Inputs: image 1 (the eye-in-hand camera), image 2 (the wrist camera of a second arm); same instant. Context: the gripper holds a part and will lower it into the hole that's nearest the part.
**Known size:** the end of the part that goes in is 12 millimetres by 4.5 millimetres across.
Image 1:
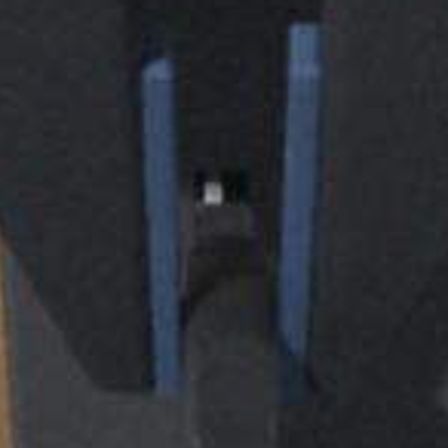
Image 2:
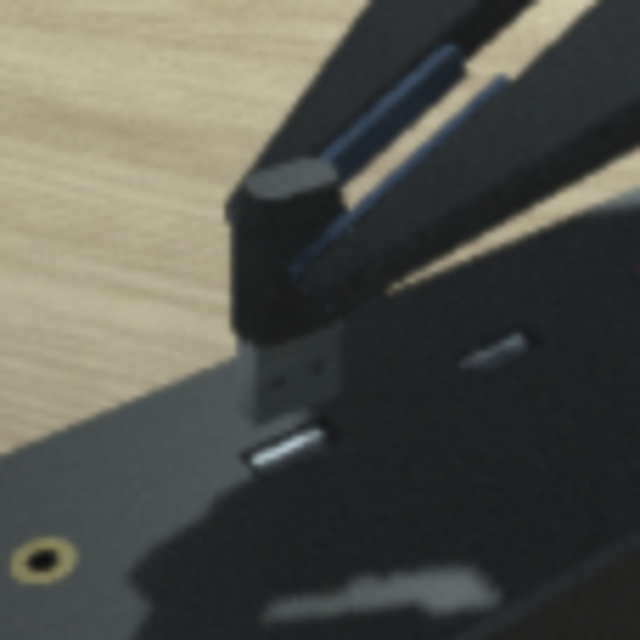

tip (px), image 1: [222, 267]
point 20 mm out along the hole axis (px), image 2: [283, 311]
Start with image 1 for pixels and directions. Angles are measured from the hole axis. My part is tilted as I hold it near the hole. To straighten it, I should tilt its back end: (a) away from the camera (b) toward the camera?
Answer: a
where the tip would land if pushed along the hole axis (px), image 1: [222, 240]
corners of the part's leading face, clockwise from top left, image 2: [235, 409], [318, 376], [339, 395], [255, 429]
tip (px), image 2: [287, 402]
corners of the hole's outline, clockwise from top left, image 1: [194, 169], [251, 169], [250, 303], [195, 303]
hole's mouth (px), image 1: [222, 238]
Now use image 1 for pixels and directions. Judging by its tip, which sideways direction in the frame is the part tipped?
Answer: Left
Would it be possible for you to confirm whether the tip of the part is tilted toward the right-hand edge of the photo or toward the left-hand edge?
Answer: It is tilted toward the left-hand edge.
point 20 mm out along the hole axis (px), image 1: [221, 325]
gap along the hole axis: 6.7 mm
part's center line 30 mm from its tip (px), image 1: [234, 395]
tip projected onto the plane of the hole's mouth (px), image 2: [290, 445]
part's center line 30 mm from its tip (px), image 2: [291, 186]
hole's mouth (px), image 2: [291, 445]
